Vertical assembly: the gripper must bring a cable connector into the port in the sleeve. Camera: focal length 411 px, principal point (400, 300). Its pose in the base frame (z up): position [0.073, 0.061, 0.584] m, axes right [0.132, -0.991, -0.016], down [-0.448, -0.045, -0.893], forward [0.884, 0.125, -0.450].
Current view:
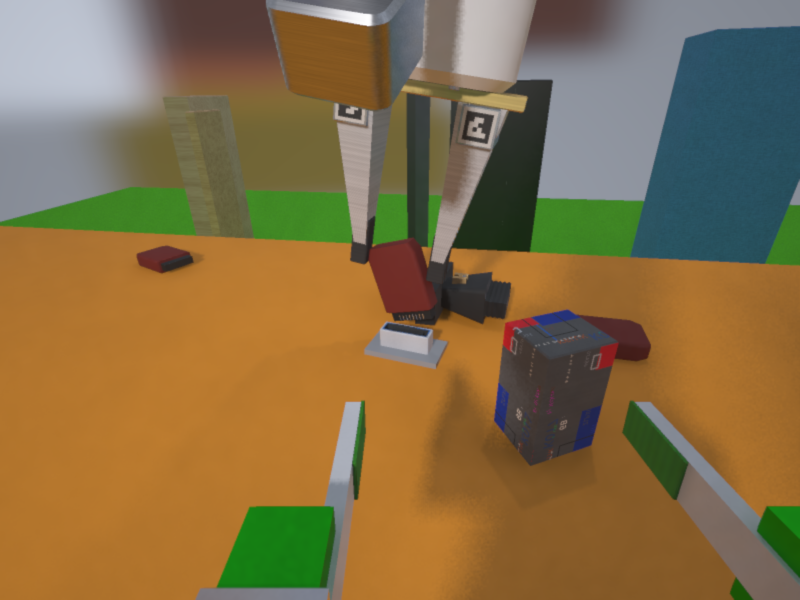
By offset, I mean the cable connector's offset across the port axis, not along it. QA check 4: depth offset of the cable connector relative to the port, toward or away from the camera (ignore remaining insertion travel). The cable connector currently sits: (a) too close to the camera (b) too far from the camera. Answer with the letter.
b
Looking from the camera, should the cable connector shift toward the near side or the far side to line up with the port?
Near side
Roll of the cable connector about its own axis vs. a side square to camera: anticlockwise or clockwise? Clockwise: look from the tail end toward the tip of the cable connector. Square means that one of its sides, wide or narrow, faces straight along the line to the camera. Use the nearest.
Clockwise
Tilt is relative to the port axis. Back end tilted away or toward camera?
away
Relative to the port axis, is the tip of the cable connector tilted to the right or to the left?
Right
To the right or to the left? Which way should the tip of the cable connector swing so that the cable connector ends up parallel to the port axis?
Left
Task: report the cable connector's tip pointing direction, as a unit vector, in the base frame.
[-0.06, -0.29, -0.96]
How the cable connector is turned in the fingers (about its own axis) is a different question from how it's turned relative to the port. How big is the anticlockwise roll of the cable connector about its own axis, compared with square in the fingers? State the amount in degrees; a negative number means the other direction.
-11
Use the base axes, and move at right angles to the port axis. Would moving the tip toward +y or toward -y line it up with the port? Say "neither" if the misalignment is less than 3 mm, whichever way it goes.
+y
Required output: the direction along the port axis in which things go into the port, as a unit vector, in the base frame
[0.00, 0.00, -1.00]
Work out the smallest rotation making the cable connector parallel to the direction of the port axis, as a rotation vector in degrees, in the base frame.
[17, -4, 0]
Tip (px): (414, 317)
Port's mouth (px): (406, 329)
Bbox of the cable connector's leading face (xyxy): [394, 314, 436, 321]
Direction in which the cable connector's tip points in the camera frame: [0.29, 0.90, 0.34]
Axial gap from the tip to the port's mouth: 0.0048 m
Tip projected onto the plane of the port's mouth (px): (414, 324)
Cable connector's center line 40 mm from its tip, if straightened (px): (414, 257)
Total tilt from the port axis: 17°
